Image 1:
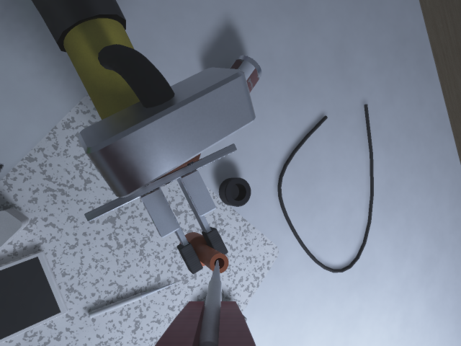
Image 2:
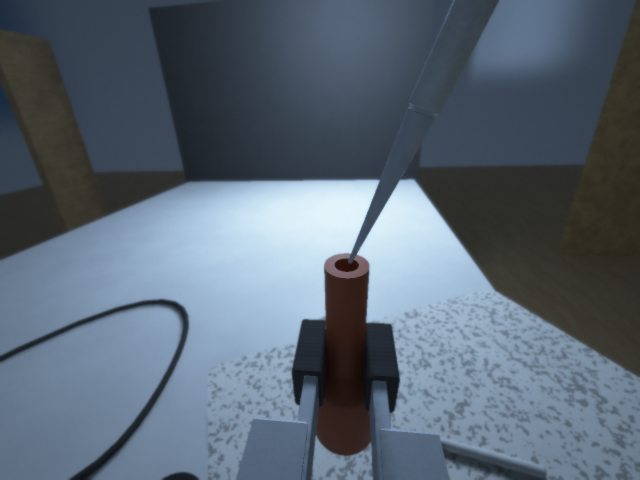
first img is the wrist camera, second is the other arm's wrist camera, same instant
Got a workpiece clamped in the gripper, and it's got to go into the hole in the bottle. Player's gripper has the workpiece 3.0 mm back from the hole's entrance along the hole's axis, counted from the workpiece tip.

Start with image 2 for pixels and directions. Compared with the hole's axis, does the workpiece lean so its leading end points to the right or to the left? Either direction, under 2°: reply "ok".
Left
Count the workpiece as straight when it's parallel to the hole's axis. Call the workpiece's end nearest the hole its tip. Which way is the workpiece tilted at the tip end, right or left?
Left
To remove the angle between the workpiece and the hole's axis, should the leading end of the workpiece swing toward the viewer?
Yes
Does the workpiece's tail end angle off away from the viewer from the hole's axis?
No
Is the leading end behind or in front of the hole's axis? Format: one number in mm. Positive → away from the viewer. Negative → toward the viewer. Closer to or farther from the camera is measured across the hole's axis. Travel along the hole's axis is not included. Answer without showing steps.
-3.1
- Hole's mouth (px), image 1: [219, 263]
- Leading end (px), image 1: [217, 260]
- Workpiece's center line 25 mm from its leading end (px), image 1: [216, 274]
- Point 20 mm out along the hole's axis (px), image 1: [230, 270]
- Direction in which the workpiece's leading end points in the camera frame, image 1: [0.00, 0.00, 1.00]
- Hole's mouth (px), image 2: [346, 264]
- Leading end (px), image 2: [349, 262]
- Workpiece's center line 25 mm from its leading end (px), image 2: [389, 179]
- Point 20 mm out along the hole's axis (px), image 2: [347, 198]
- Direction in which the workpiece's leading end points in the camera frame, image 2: [-0.30, 0.77, 0.56]
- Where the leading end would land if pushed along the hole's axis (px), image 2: [349, 271]
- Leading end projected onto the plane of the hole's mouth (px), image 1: [216, 259]
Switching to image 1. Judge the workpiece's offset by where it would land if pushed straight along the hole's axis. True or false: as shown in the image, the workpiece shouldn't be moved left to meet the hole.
True
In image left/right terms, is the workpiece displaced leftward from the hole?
Yes
